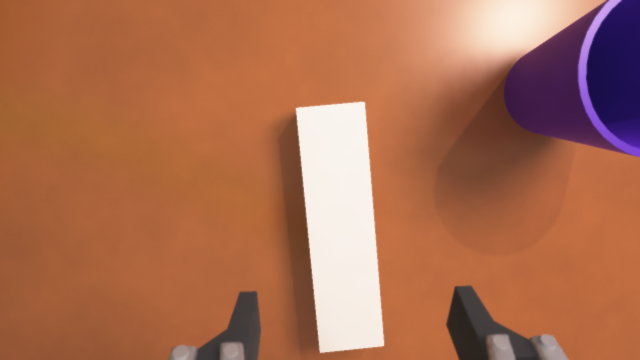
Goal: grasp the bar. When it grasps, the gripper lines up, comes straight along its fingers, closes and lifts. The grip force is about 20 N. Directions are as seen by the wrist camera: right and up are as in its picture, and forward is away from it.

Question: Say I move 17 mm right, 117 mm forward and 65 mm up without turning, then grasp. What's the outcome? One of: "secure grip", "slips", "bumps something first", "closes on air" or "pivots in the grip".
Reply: bumps something first
